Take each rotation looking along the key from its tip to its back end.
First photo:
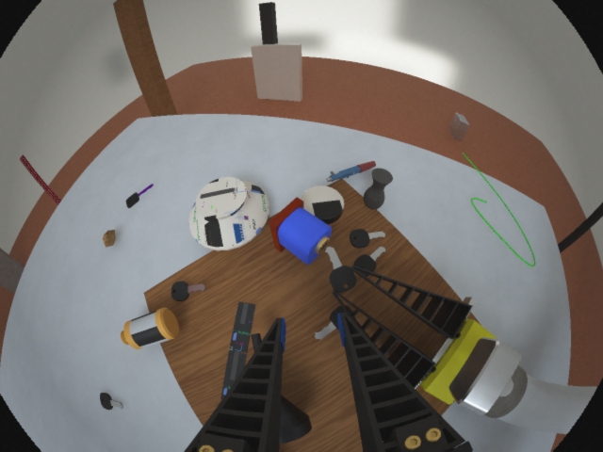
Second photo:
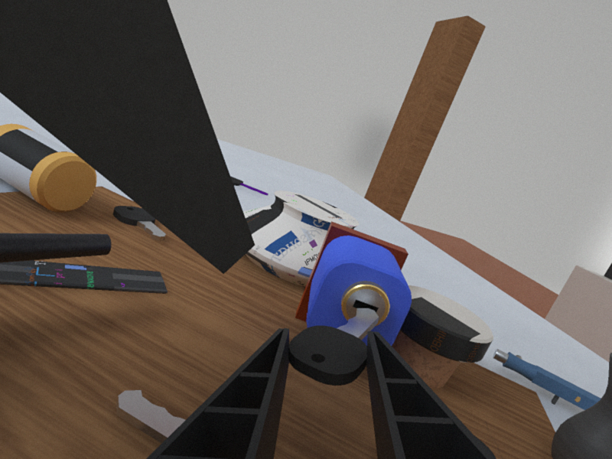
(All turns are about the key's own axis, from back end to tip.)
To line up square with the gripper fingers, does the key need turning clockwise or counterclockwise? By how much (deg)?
Clockwise, 7°
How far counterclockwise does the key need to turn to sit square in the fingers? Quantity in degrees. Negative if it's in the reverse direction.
-7
